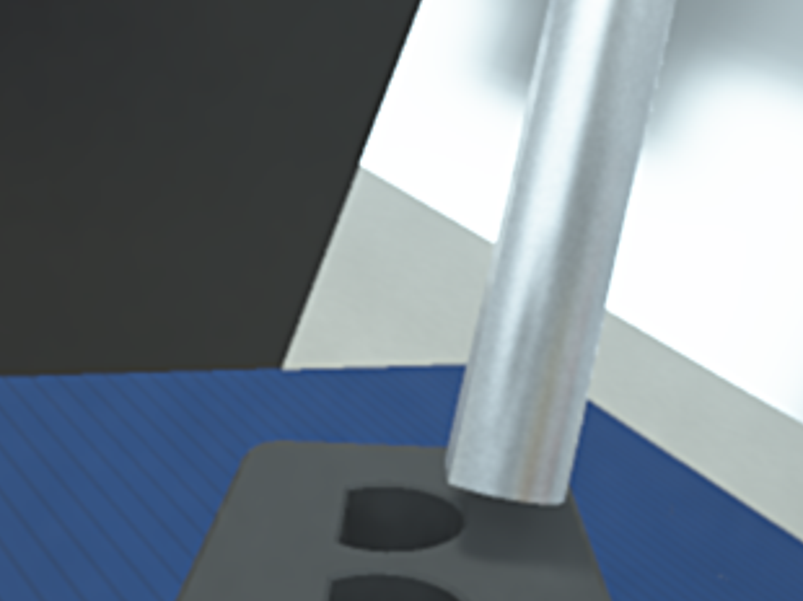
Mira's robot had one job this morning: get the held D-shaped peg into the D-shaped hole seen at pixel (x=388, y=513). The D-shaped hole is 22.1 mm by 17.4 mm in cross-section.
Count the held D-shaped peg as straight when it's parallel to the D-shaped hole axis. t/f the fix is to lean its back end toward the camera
true
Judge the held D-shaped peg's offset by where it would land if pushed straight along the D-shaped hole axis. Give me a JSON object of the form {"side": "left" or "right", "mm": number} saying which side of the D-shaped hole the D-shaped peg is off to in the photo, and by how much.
{"side": "right", "mm": 14.2}
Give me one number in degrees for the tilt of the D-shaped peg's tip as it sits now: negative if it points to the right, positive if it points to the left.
+10°
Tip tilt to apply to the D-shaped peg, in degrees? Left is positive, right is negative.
-10°
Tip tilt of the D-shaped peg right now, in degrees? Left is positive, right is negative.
+10°
